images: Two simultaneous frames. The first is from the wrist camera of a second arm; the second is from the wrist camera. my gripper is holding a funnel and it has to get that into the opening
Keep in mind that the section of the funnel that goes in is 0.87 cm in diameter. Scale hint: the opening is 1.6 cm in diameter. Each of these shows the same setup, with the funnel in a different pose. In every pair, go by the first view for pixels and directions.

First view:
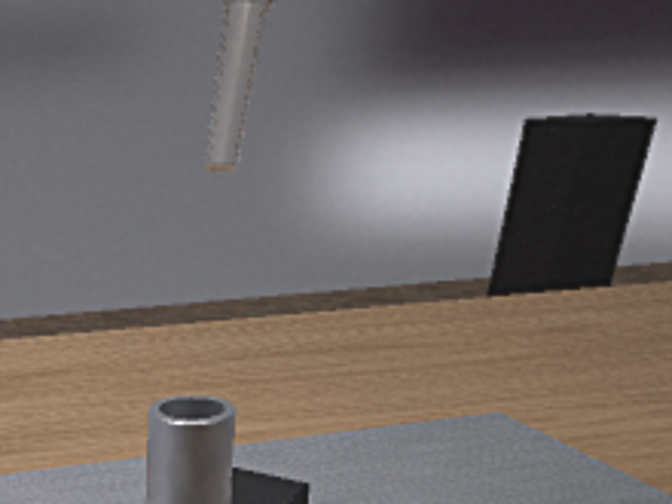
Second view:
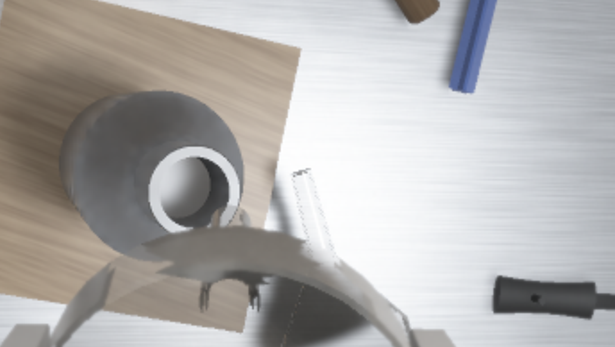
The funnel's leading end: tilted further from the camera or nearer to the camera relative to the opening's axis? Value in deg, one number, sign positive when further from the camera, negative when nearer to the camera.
-19

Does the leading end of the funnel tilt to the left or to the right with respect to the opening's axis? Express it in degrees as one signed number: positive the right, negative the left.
-6

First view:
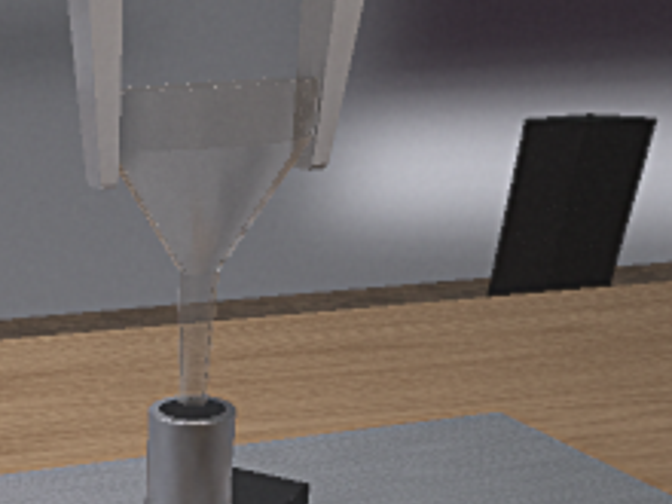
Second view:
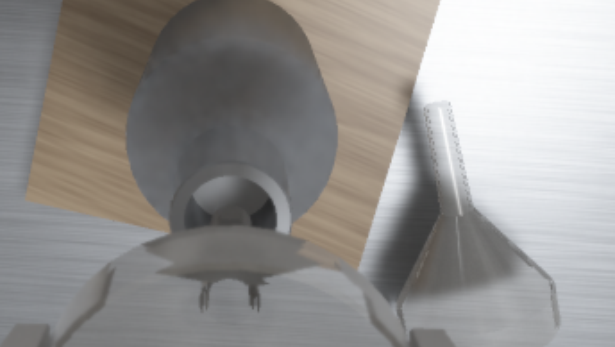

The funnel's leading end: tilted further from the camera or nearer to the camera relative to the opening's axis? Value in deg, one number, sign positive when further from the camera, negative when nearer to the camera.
0

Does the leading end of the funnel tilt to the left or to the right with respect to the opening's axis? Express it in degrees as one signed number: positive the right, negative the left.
0

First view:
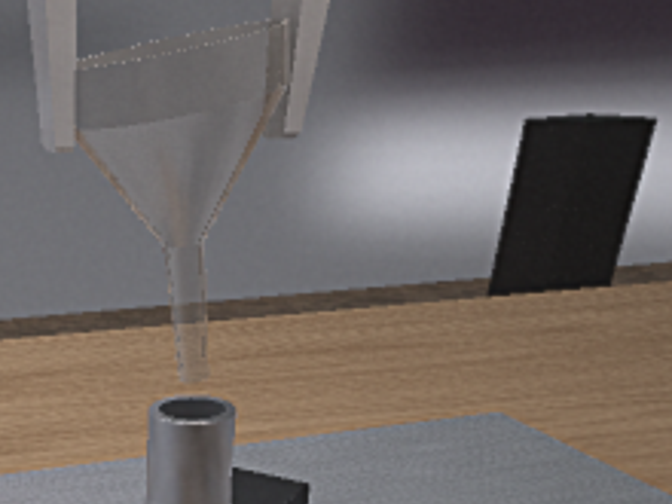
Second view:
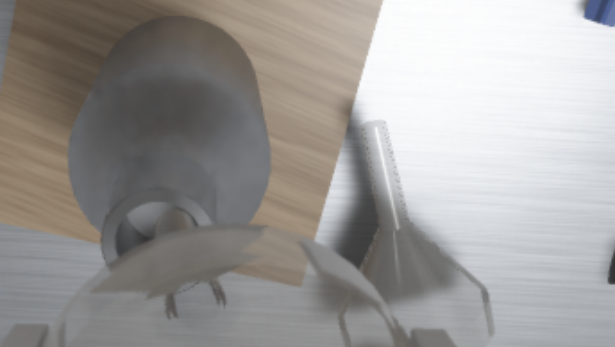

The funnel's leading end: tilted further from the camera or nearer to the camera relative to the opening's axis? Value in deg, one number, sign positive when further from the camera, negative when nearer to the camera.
4

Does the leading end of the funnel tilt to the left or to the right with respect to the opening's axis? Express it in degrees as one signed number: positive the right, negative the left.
7
